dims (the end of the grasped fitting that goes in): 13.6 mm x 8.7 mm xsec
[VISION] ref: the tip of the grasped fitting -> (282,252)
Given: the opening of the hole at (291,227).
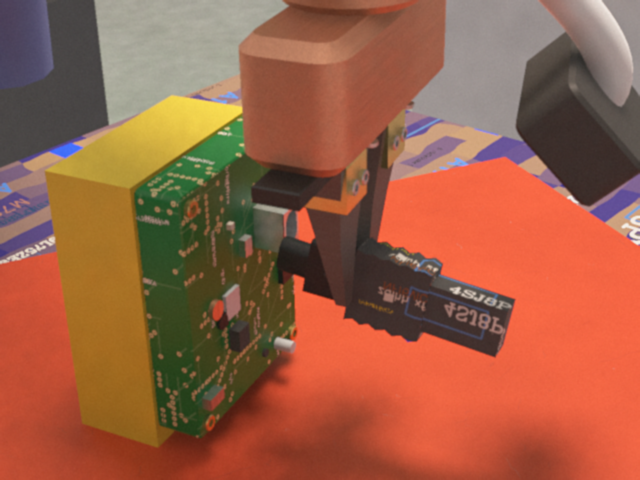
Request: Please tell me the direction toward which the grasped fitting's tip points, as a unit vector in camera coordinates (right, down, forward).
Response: [-0.91, -0.30, 0.29]

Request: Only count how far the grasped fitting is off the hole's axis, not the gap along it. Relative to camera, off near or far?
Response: Near

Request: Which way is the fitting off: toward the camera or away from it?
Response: Toward the camera, 13.0 mm.

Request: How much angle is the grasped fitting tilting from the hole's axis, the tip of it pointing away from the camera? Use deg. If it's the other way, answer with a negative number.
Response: -6.4

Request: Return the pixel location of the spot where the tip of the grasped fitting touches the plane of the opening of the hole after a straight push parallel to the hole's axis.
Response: (271,249)

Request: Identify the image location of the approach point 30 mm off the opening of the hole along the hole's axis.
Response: (362,242)

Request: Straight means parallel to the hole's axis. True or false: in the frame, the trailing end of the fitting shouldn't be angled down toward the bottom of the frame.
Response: True

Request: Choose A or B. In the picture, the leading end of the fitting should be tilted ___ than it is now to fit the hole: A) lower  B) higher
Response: A

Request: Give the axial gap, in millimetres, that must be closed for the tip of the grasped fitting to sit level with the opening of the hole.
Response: 4.6 mm

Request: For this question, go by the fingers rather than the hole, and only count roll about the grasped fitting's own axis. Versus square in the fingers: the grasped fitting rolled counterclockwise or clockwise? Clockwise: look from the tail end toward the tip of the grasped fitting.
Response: Clockwise

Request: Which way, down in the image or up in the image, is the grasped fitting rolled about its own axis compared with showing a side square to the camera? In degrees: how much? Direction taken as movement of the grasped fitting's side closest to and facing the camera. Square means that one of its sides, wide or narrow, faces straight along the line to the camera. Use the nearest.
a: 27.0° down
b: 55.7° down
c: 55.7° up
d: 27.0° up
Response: a

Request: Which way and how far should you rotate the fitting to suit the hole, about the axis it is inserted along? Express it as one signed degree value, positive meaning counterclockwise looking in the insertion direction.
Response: +7.2°

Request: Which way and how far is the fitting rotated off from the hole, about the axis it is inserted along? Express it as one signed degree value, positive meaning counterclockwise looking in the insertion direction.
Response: -7.2°
